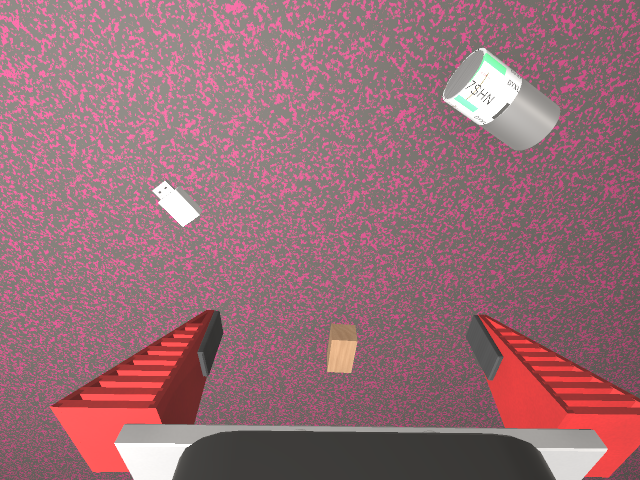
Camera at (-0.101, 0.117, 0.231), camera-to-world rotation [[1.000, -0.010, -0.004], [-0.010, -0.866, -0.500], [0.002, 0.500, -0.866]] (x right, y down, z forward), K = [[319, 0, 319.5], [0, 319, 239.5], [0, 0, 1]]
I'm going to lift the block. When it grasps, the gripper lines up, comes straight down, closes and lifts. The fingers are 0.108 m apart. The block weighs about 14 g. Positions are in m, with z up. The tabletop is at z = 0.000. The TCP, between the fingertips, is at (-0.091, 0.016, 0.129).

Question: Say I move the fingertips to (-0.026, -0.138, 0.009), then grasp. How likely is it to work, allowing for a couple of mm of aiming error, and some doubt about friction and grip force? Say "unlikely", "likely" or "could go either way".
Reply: unlikely

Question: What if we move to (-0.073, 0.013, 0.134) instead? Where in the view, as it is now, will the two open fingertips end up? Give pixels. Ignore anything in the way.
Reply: (263, 333) and (514, 337)

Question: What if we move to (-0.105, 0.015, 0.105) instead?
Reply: (206, 288) and (420, 292)

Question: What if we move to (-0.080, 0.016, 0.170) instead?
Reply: (221, 412) and (551, 416)

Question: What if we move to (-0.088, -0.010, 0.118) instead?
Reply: (242, 343) and (454, 347)

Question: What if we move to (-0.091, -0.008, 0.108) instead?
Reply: (238, 325) and (442, 328)

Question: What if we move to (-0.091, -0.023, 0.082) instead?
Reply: (251, 312) and (424, 315)

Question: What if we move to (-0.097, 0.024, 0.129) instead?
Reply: (204, 306) and (459, 310)

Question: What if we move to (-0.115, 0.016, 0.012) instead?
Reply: (231, 209) and (374, 212)
